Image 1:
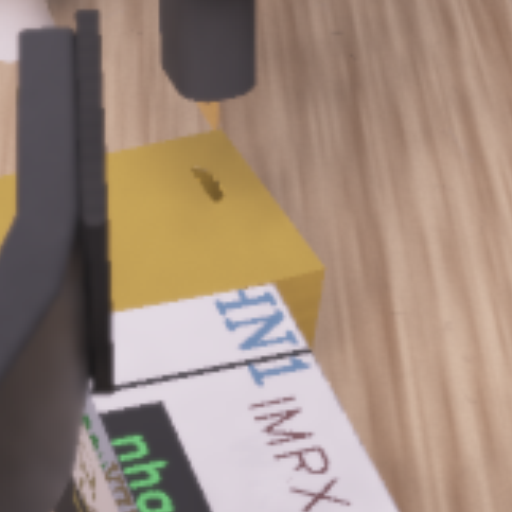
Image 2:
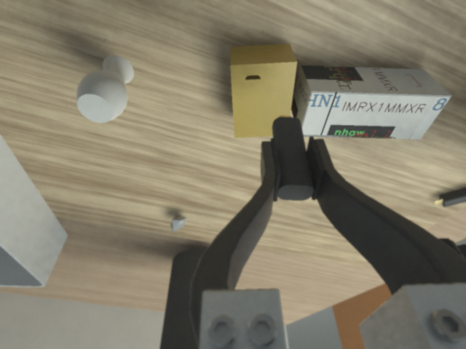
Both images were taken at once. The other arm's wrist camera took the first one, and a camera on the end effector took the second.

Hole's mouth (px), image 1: [209, 183]
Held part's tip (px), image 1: [209, 115]
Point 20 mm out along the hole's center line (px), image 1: [220, 67]
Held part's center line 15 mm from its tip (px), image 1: [207, 13]
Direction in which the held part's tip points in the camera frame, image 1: [0.07, 0.78, 0.62]
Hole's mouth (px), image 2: [252, 77]
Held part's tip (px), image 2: [285, 116]
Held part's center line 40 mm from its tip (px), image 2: [293, 182]
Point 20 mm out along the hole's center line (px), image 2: [255, 98]
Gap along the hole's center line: 23.7 mm
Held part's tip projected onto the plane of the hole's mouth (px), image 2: [278, 90]
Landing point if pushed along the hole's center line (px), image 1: [196, 258]

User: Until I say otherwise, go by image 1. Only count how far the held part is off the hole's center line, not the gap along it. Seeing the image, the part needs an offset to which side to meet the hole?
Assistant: The right

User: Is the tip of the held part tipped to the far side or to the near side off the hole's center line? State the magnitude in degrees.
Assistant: Near side, 1°

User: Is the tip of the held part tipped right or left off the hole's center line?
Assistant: Right

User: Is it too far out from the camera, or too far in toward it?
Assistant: Too far in toward the camera, 16.6 mm.

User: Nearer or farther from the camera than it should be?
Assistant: nearer

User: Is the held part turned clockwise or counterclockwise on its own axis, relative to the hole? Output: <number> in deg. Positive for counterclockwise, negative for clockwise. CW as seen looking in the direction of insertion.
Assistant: -5

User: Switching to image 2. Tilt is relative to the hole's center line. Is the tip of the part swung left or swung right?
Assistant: It's swung right.
